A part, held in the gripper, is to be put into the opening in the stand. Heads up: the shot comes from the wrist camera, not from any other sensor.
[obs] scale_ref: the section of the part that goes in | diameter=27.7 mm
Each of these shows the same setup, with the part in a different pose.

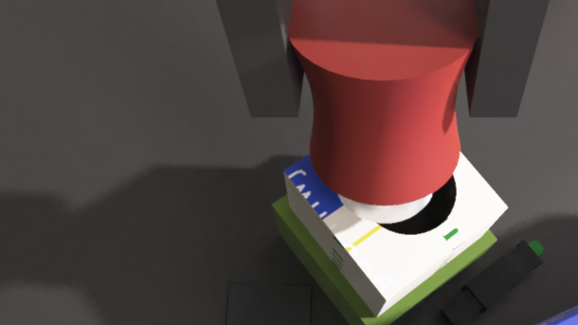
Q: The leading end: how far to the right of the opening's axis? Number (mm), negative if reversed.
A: -6.4

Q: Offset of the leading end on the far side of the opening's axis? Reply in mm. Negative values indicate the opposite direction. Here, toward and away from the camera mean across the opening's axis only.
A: -5.0

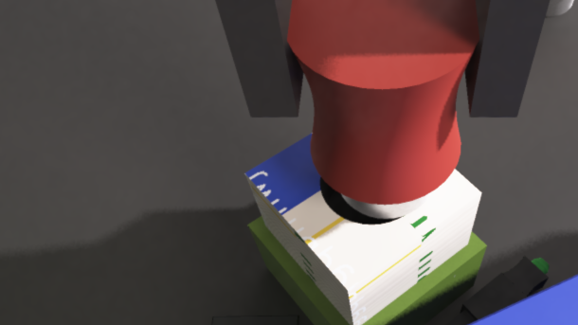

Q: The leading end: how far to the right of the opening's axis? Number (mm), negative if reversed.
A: 3.9

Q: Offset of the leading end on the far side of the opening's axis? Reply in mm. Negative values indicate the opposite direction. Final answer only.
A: -0.2

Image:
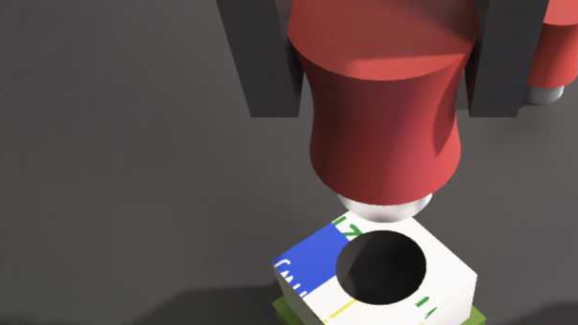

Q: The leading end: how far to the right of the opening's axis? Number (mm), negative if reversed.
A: 3.3

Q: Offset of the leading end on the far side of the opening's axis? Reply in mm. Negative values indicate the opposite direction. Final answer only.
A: 6.2

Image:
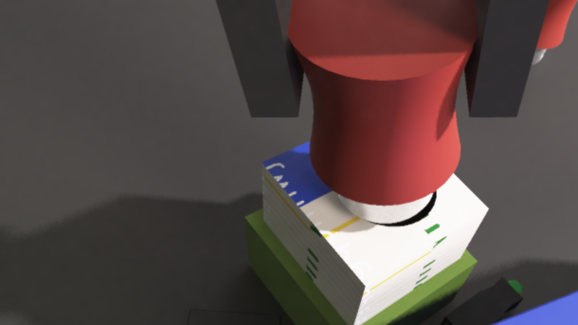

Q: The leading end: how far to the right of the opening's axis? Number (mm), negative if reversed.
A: -0.7

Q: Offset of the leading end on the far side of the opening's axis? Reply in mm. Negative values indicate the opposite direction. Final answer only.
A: -4.4

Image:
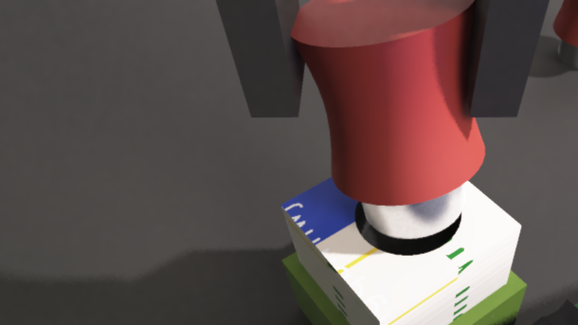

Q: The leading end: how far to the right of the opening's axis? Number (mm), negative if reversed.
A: 2.0

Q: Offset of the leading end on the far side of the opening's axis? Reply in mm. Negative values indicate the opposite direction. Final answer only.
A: -1.1

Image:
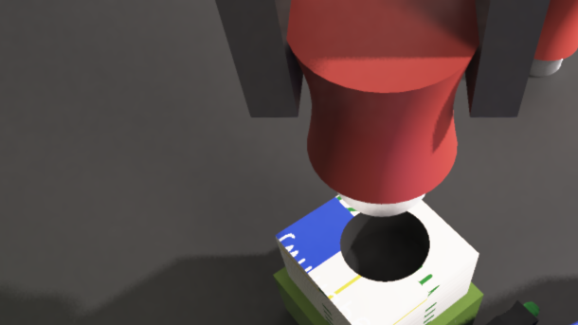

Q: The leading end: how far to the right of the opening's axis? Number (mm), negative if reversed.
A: -0.9

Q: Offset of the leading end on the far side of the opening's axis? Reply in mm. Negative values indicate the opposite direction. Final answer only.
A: 3.4

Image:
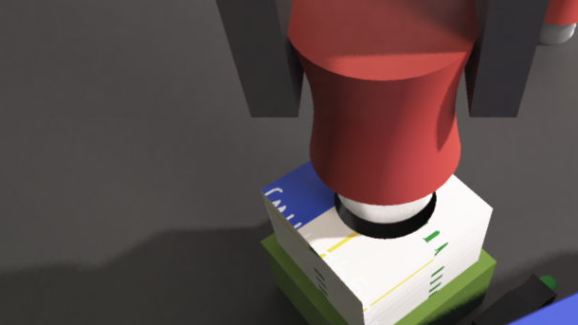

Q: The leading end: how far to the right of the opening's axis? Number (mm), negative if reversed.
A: 0.0

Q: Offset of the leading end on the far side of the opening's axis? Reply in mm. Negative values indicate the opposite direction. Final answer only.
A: 0.0

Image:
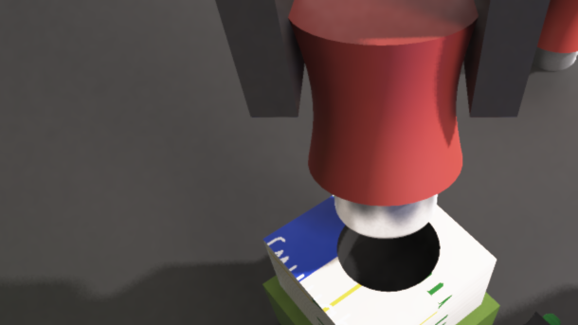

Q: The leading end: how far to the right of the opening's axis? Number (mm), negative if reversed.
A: -0.7

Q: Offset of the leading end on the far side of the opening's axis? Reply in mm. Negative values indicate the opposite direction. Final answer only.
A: 5.3
